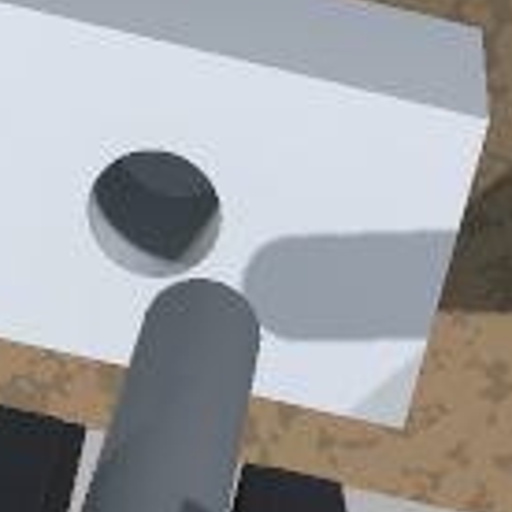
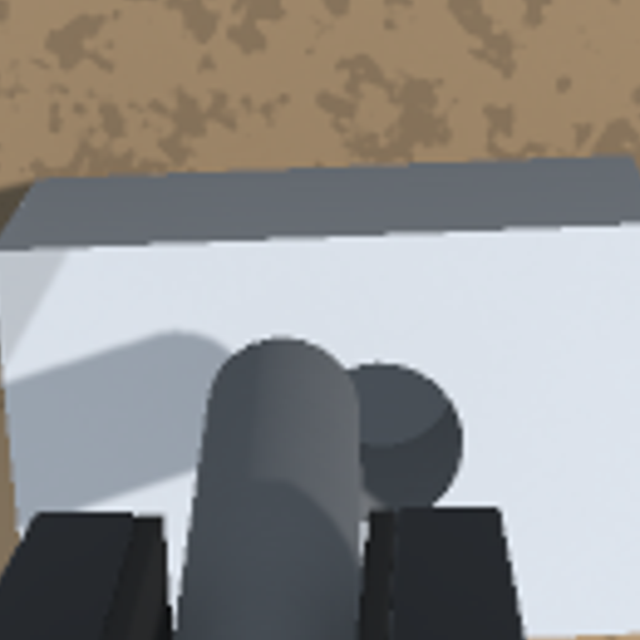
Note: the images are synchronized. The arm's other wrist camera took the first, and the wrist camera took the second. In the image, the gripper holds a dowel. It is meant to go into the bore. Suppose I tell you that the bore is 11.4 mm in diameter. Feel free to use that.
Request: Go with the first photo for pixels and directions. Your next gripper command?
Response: Swing the dowel's rear end 2° to the far side, pivoting on its tip. Move the dowel 6 mm left and 5 mm to the near side. Then push it straight in.
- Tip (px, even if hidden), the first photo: x=202, y=330
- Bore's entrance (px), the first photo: x=154, y=214
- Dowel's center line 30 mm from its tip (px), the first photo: x=161, y=488
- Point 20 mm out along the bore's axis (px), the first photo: x=126, y=307
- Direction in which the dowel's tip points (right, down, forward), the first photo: [0.04, -0.47, 0.88]
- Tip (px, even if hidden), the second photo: x=283, y=406
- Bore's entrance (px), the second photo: x=380, y=443
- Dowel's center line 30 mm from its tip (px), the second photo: x=273, y=568
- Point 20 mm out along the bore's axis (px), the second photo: x=381, y=531
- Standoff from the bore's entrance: 9 mm
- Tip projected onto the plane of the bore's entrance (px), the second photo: x=287, y=372
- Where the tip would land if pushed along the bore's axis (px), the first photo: x=211, y=287
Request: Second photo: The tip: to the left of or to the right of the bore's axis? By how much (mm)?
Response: Left, 6 mm
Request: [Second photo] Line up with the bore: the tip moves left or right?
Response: Right
